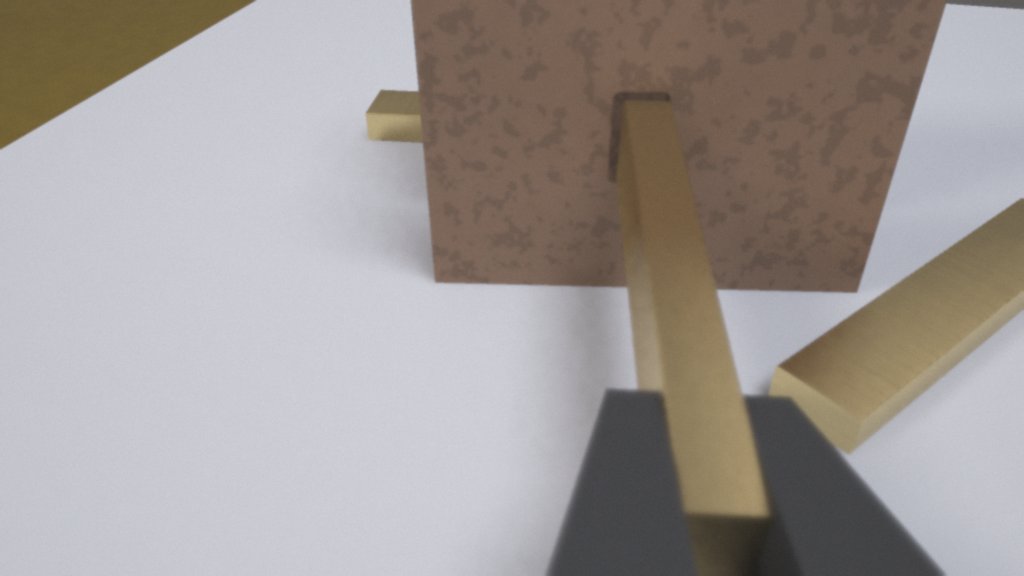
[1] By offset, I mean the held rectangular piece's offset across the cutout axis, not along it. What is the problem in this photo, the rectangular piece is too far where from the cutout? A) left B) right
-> B
